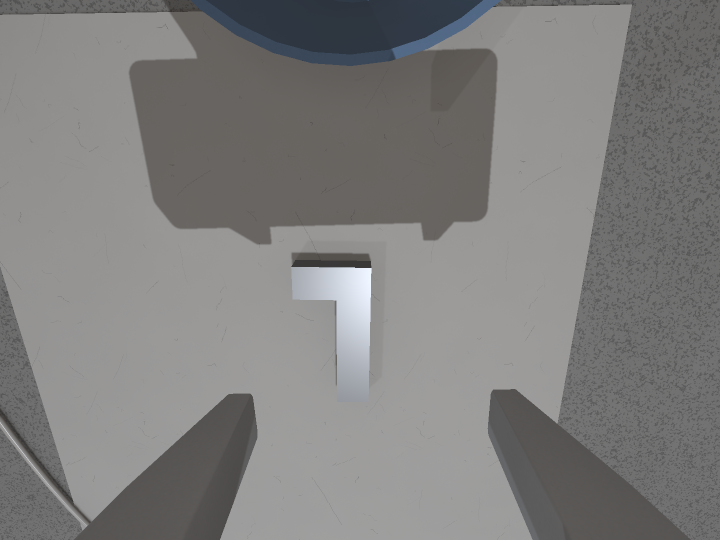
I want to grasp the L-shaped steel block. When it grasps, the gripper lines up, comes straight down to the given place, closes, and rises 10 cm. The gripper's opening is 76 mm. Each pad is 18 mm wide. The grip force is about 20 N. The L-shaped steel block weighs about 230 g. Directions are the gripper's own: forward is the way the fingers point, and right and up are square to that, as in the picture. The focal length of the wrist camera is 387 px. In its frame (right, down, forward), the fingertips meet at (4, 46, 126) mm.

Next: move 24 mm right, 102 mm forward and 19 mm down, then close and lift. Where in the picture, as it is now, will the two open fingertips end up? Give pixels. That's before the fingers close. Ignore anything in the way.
(345, 326) and (474, 324)

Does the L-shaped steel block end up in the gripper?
No.
